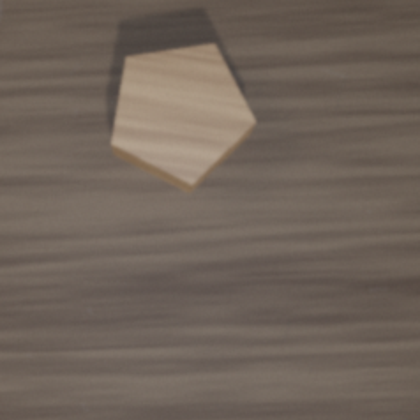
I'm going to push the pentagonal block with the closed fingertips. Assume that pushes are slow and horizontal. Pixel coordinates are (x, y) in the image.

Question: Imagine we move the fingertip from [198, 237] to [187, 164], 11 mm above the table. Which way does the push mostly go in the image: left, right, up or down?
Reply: up

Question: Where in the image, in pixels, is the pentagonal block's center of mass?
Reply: [179, 116]

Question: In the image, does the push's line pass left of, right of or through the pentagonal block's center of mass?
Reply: Through it

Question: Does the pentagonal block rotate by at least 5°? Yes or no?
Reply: No
